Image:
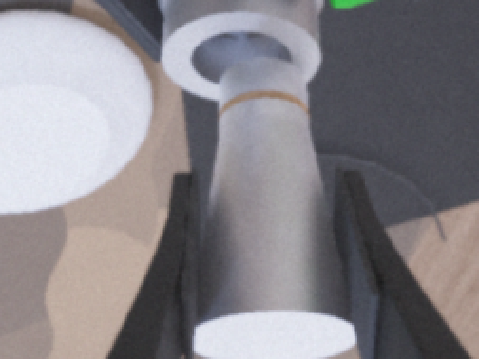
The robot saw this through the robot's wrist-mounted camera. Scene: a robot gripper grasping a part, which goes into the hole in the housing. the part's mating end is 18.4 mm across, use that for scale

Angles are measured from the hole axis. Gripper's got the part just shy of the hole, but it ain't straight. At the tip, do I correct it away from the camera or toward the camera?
Toward
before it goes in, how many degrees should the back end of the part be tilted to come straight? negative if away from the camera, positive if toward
-3.0°
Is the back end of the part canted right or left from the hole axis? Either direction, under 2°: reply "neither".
neither
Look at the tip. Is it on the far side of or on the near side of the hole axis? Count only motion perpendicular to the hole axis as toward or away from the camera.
Far side
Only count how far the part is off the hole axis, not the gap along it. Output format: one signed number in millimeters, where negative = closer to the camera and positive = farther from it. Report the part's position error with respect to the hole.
7
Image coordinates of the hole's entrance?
(241, 60)
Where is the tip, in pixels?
(262, 82)
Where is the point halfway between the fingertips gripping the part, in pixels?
(266, 203)
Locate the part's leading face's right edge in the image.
(303, 81)
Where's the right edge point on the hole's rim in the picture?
(291, 60)
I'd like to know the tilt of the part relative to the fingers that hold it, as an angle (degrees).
34.1
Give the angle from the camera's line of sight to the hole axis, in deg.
56.0
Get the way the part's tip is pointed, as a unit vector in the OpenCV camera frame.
[-0.02, -0.84, 0.54]
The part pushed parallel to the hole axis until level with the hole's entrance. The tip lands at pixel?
(262, 79)
